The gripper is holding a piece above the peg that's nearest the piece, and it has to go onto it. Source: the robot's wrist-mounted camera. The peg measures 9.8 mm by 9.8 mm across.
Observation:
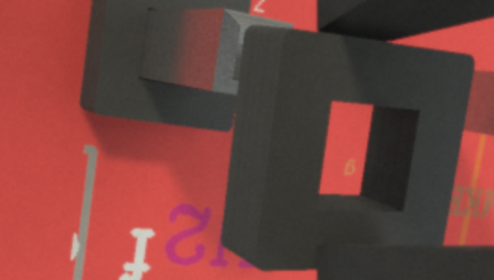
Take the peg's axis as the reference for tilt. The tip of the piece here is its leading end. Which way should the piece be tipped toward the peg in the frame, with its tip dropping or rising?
dropping
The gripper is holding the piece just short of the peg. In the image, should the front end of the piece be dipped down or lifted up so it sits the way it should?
down
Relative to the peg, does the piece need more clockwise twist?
Yes.
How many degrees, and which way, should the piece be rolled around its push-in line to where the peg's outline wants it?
3.3° clockwise.
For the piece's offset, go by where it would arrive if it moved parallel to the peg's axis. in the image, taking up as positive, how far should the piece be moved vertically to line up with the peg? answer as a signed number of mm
+8.4 mm
